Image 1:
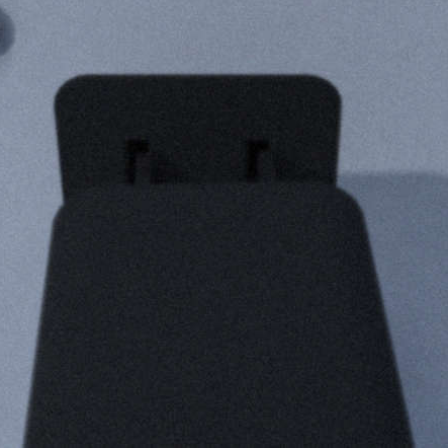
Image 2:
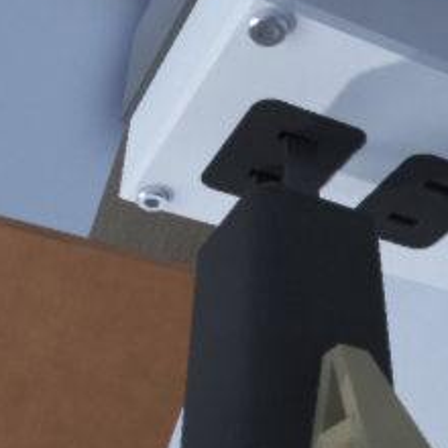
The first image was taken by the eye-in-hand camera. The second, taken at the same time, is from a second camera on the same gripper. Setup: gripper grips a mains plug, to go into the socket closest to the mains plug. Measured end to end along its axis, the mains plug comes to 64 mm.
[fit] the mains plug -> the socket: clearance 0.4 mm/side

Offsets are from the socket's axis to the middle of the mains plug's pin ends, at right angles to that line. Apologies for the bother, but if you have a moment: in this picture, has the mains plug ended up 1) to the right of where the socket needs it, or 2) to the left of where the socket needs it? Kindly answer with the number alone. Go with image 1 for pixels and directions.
1
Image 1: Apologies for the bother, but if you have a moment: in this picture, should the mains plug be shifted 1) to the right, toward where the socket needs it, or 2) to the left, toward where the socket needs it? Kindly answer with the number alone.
2
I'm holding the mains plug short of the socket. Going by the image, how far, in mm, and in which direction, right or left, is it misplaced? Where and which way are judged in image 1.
0.6 mm, right
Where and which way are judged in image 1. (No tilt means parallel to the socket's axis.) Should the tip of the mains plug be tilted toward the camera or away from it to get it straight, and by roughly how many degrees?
Toward the camera, 2°
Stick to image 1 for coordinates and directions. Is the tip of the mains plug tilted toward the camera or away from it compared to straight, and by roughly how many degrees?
Away from the camera, 2°
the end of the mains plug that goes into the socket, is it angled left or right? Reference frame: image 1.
left
